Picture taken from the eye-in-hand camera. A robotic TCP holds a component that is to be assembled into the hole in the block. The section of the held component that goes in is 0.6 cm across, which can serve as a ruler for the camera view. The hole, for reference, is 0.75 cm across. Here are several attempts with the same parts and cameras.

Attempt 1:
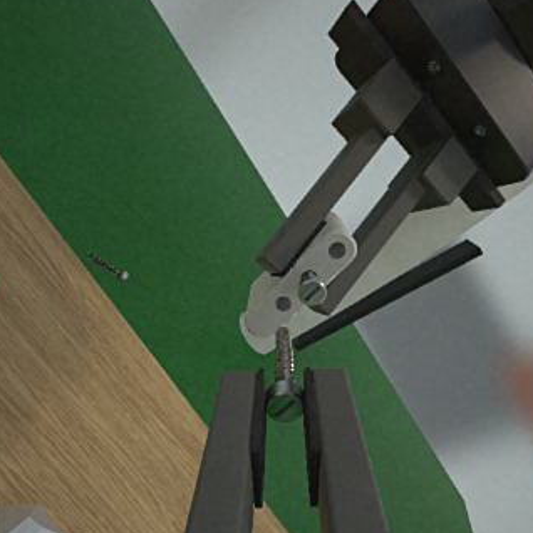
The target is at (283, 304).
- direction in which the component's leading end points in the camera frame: [-0.02, -0.47, 0.88]
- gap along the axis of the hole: 26.6 mm

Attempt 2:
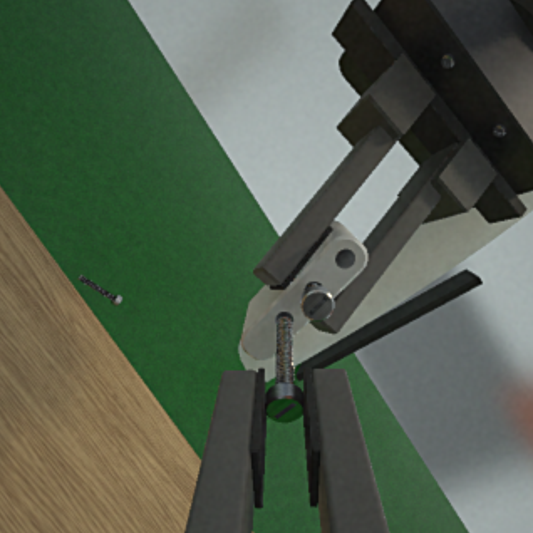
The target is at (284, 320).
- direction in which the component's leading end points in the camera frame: [-0.01, -0.58, 0.81]
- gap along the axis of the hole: 5.6 mm

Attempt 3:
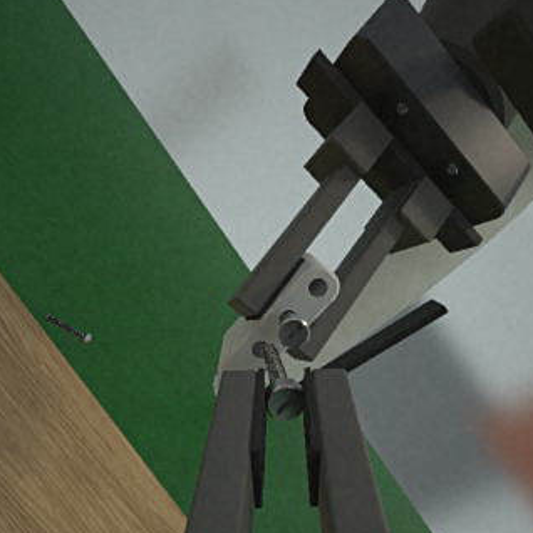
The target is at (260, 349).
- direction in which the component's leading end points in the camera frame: [-0.15, -0.29, 0.95]
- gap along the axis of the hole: 2.0 mm

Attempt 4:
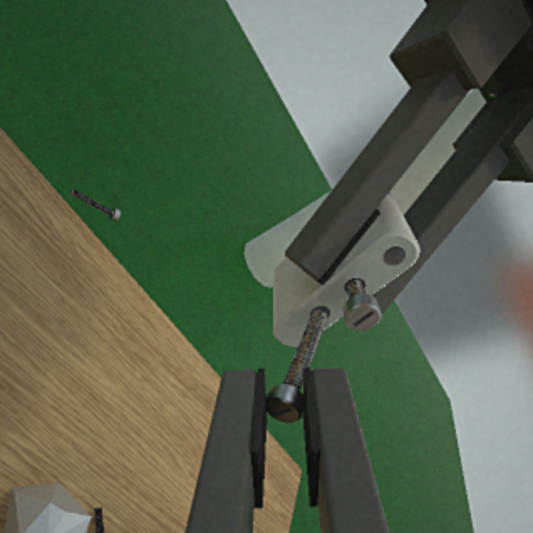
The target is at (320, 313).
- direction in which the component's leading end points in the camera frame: [0.31, -0.65, 0.70]
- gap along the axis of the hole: 1.5 mm

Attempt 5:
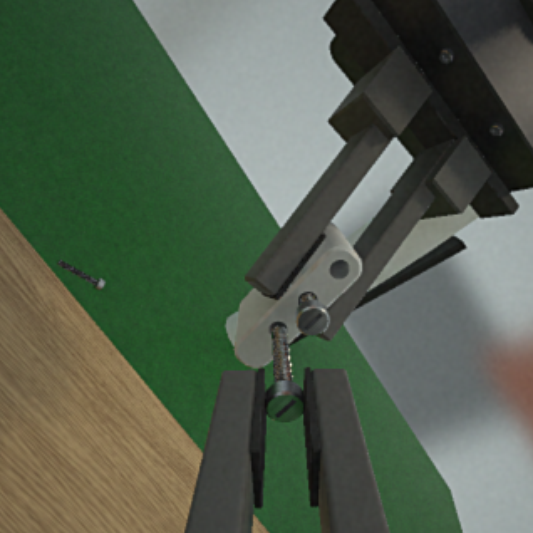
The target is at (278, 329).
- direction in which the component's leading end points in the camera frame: [-0.06, -0.48, 0.87]
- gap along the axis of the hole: 2.8 mm

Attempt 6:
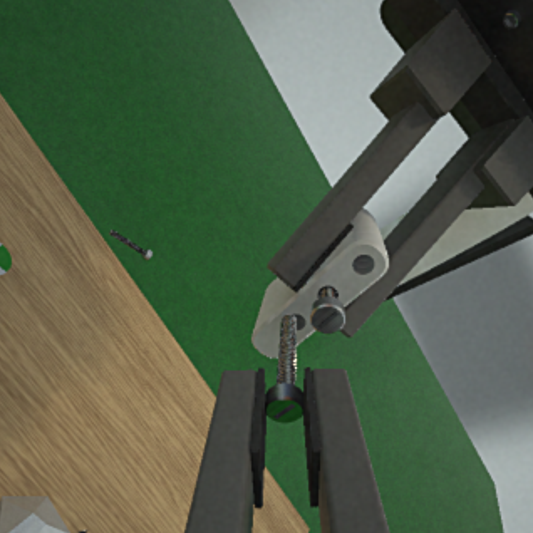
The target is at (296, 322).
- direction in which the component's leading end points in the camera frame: [0.03, -0.61, 0.79]
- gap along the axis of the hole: 0.4 mm

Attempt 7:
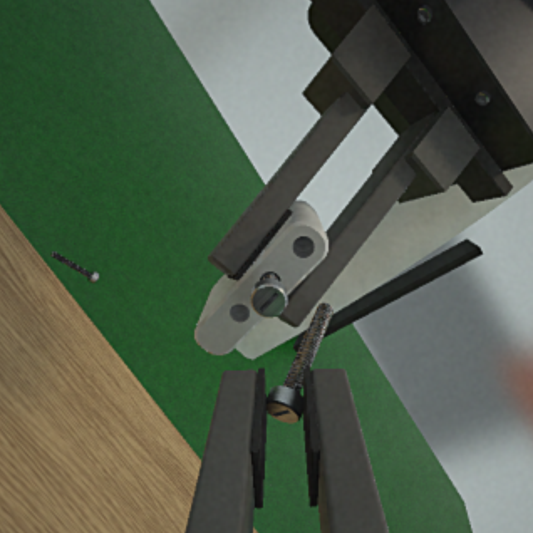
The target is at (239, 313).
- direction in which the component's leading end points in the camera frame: [0.35, -0.72, 0.60]
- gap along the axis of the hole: 1.5 mm

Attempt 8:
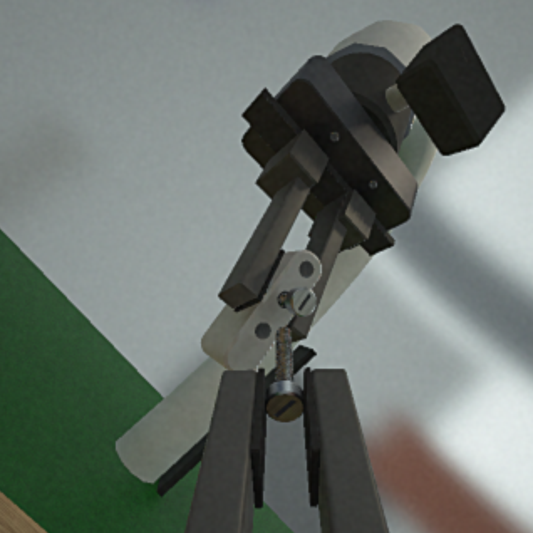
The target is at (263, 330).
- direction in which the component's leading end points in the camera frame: [-0.02, -0.47, 0.88]
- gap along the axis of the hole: 16.6 mm
